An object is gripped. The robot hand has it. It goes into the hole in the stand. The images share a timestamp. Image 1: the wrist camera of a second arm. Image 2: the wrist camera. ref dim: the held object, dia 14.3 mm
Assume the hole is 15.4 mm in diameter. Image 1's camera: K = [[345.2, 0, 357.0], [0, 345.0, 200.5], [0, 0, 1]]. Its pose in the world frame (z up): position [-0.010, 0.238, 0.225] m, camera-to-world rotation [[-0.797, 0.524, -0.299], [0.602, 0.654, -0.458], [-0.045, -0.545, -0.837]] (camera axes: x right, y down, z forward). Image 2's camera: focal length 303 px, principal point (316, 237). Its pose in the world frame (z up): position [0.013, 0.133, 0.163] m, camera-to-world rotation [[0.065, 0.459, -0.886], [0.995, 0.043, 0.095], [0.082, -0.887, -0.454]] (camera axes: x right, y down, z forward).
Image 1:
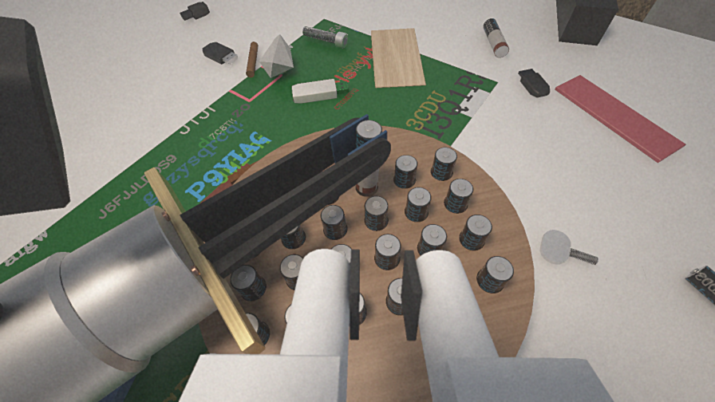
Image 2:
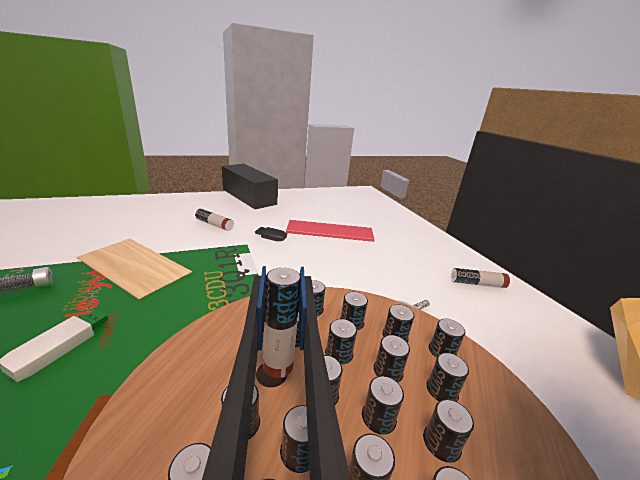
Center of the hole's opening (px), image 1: (366, 187)
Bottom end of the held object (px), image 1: (366, 184)
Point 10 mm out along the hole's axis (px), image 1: (366, 178)
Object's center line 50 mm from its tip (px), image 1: (369, 129)
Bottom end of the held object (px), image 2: (278, 366)
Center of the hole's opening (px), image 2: (272, 373)
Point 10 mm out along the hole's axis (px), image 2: (272, 359)
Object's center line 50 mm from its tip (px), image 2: (283, 275)
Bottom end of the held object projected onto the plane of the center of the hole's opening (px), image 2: (277, 377)
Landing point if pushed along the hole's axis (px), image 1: (366, 191)

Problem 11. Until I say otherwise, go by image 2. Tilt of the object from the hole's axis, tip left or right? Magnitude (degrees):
Left, 1°

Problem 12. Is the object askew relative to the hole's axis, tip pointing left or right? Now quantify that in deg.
Left, 1°

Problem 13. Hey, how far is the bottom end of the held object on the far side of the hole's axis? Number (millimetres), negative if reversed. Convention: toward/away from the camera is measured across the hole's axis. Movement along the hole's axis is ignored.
-2.3

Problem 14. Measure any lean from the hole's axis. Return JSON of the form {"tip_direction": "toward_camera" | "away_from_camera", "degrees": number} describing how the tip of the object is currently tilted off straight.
{"tip_direction": "toward_camera", "degrees": 3}

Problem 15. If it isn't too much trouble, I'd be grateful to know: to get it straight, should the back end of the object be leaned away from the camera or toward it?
Toward

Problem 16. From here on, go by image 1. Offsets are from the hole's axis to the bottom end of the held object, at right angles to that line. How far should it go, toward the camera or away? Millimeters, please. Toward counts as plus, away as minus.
-3.6 mm

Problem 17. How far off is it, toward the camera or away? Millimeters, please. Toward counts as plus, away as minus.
+3.6 mm
